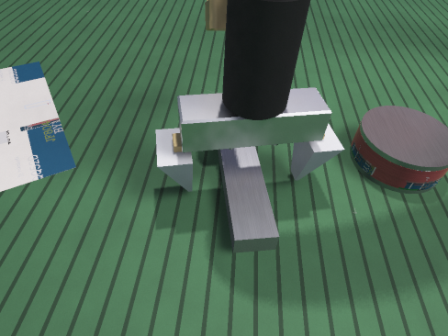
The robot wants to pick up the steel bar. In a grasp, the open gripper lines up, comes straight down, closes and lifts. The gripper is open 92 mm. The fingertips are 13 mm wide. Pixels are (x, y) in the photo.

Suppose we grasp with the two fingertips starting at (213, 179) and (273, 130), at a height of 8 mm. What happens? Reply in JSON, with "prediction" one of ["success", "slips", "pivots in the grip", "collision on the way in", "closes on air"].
{"prediction": "pivots in the grip"}
